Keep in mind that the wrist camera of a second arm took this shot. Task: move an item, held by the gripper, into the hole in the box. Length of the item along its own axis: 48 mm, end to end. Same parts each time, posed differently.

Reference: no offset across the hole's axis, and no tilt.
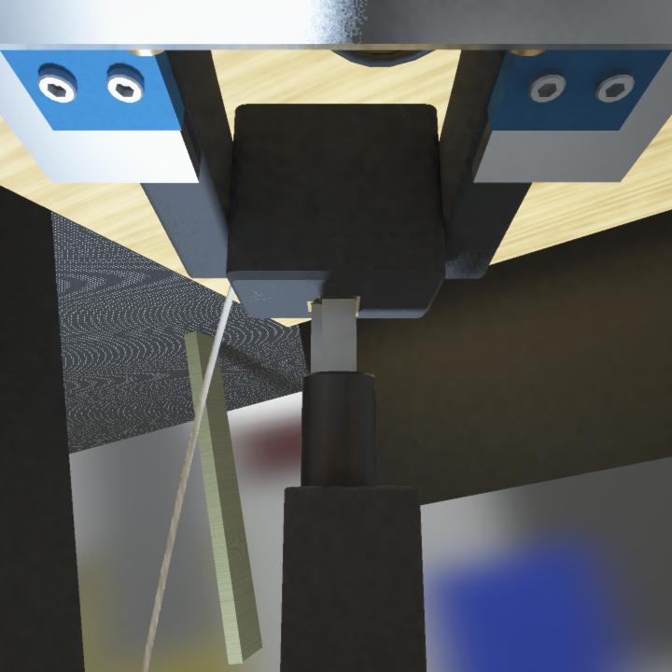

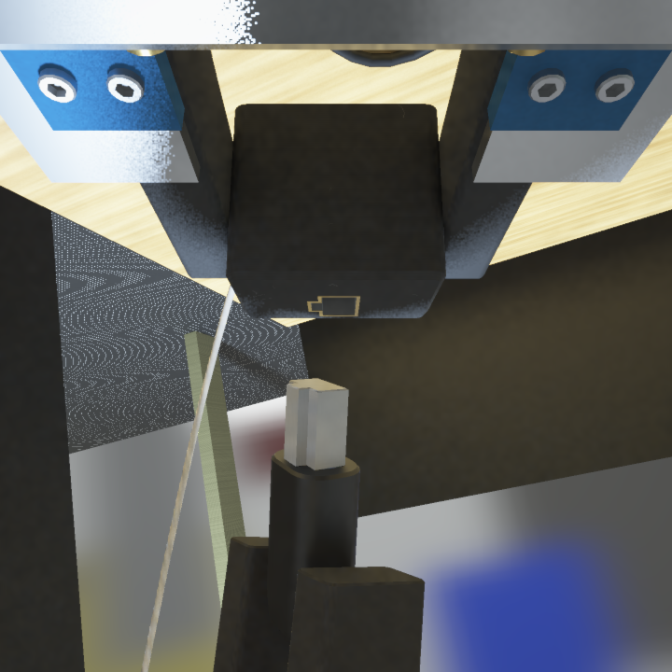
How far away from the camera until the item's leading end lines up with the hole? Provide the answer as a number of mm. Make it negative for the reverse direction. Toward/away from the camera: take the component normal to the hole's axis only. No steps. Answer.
2.1

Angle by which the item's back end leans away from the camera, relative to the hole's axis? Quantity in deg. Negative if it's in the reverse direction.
20.7

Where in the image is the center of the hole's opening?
(338, 306)
